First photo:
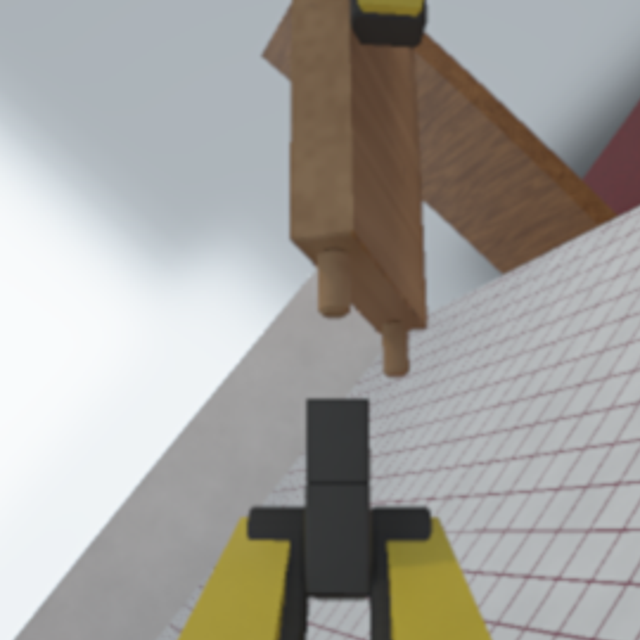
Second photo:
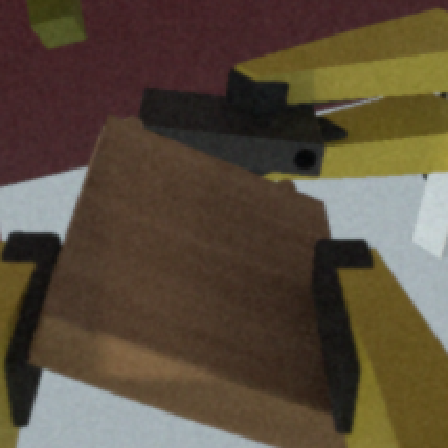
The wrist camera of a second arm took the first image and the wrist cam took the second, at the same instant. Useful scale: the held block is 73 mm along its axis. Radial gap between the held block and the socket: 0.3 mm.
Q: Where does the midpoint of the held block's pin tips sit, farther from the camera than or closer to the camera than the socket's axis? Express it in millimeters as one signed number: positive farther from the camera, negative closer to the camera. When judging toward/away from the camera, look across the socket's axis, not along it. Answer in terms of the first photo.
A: 4.8
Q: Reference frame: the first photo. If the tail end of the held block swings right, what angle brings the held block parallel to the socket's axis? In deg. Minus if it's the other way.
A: 1
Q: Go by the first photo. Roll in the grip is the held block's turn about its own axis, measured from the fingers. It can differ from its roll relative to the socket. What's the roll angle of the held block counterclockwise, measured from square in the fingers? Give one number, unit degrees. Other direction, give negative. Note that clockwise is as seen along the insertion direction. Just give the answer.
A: -22
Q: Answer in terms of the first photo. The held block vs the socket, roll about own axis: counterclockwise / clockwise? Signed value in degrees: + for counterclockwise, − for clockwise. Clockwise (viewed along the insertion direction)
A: -17
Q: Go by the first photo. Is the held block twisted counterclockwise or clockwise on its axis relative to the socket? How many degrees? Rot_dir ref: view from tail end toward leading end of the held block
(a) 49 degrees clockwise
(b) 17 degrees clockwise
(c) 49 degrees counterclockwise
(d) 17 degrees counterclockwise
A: b
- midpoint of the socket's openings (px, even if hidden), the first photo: x=340, y=430
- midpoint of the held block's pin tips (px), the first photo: x=368, y=348
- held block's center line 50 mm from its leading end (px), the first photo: x=362, y=65
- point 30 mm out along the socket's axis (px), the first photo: x=341, y=233
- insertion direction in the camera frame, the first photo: [0.00, 0.97, -0.24]
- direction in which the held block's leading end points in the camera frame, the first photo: [0.02, 0.97, -0.25]
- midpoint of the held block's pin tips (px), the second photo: x=210, y=157
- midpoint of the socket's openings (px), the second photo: x=229, y=151
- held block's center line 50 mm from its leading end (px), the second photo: x=203, y=299
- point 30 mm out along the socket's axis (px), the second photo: x=233, y=216
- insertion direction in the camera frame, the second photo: [-0.01, -0.40, 0.92]
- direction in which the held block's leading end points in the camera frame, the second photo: [0.01, -0.41, 0.91]
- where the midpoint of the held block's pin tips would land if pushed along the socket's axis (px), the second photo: x=210, y=131
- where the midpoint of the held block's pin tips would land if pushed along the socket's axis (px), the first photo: x=369, y=436
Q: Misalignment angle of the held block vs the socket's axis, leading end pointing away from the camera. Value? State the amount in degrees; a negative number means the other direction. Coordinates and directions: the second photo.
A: -1
